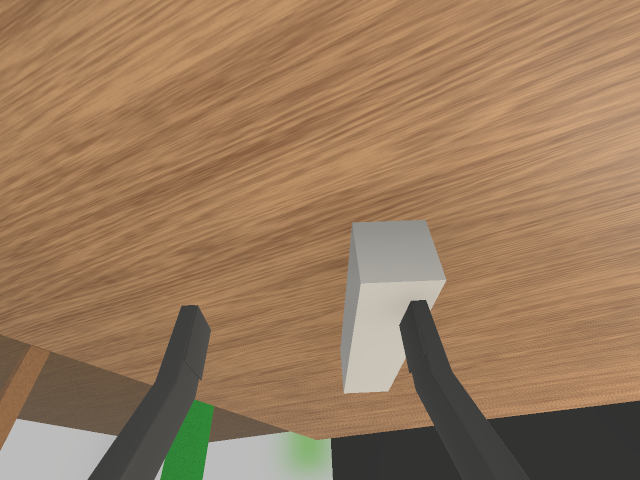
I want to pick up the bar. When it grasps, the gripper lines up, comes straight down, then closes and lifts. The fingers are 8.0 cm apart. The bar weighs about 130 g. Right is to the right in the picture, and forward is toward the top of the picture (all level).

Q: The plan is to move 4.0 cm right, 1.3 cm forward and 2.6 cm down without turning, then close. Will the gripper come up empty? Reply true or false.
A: false

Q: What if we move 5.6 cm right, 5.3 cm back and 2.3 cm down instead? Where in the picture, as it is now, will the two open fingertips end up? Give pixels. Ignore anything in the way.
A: [337, 320] and [474, 317]

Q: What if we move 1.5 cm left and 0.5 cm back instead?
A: [172, 325] and [367, 320]
